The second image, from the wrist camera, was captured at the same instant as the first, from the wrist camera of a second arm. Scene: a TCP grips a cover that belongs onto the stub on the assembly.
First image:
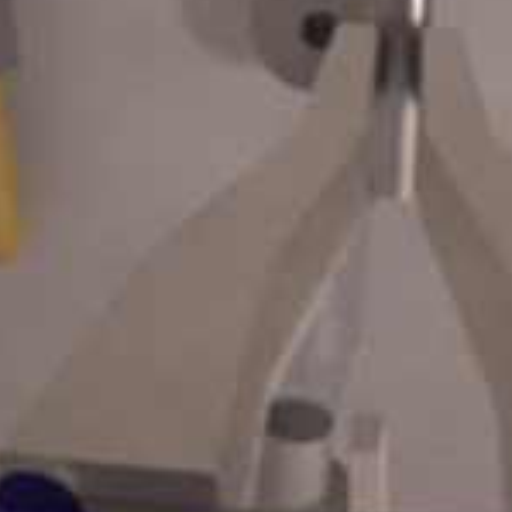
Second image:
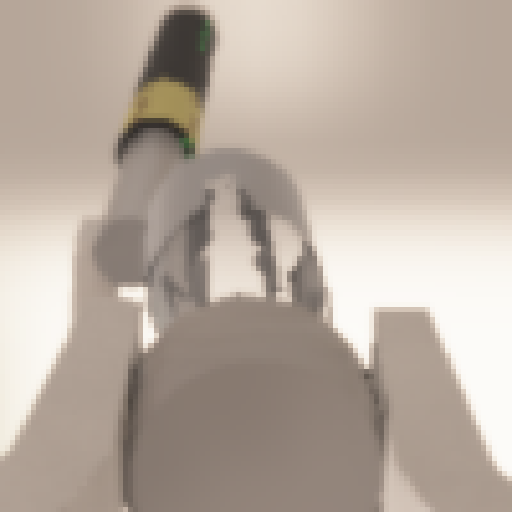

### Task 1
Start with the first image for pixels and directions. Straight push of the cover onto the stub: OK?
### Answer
Not yet. Swing the cover's rear end 3 degrees to the right, pivoting on its leading end. Shift the cover 10 mm to the right and 5 mm nearer to the camera. Then slide it straight on.
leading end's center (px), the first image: (315, 191)
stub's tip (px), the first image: (393, 185)
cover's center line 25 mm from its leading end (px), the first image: (302, 346)
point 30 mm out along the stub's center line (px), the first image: (384, 378)
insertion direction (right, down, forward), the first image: [0.03, -0.95, -0.31]
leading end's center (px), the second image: (227, 225)
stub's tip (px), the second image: (129, 253)
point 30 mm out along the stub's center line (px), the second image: (103, 356)
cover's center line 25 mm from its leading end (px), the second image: (236, 303)
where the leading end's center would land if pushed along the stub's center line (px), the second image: (228, 215)
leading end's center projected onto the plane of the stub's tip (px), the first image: (315, 166)
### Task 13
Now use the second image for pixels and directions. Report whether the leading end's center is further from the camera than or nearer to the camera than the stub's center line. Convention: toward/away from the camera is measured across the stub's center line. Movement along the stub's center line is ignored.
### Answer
nearer
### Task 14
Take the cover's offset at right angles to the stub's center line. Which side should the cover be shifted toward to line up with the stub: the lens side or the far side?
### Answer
the far side
